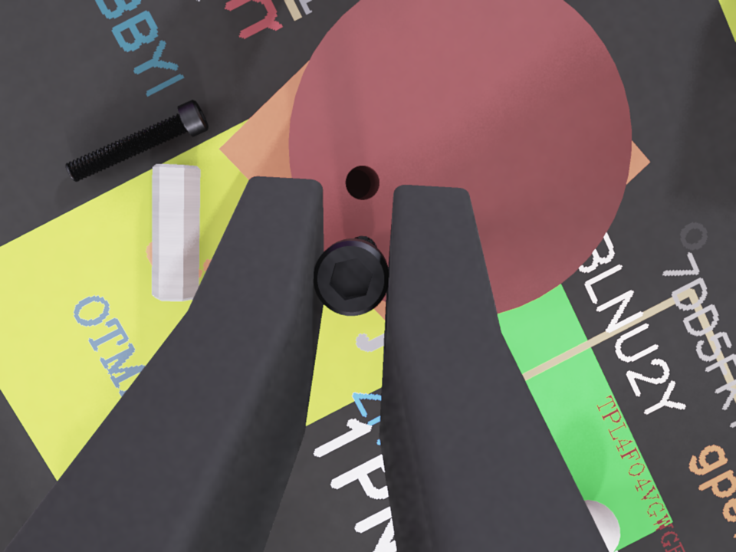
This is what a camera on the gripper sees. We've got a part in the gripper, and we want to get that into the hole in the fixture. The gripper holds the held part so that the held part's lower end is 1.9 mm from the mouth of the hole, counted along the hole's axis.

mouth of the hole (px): (362, 182)
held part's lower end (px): (361, 252)
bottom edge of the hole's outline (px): (362, 200)
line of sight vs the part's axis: 5°
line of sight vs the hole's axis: 3°
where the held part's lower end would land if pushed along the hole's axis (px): (361, 251)

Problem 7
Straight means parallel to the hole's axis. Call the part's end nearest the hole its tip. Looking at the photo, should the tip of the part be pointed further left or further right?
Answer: It should be pointed further left.

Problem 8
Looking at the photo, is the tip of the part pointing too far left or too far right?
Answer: It's pointing too far right.

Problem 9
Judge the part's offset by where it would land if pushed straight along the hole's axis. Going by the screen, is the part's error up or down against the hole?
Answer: The error is down on the screen.

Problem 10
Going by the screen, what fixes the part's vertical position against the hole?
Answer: Bring it higher
